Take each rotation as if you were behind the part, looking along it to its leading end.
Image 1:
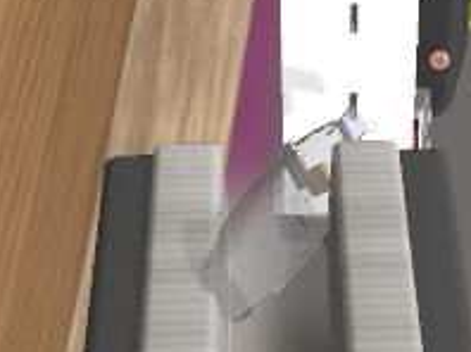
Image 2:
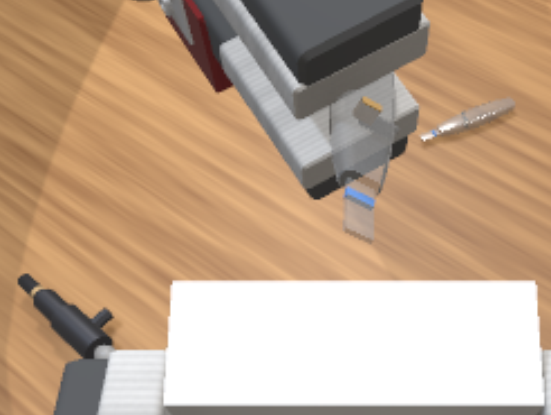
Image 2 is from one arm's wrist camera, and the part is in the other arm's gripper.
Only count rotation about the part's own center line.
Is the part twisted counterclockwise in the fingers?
yes

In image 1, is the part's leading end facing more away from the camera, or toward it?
away

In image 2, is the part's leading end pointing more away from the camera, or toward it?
toward
